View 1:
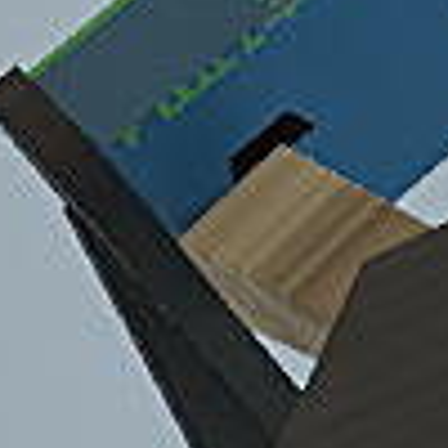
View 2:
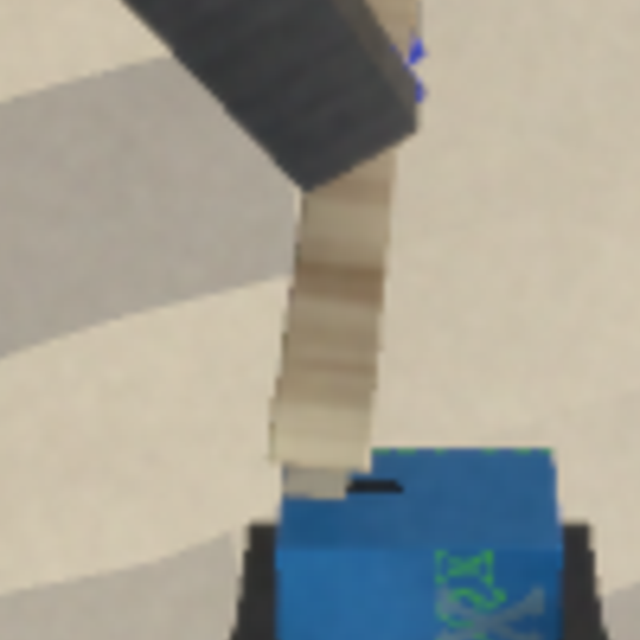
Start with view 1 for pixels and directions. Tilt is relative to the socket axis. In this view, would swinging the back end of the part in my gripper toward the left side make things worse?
No
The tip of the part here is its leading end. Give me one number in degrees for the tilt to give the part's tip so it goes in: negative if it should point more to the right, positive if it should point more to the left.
-6°
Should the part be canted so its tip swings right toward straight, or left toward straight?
Right
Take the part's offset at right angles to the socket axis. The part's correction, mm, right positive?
3 mm
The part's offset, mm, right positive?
-3 mm
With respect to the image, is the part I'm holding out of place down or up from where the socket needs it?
down
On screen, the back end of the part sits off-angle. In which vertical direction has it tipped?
Up
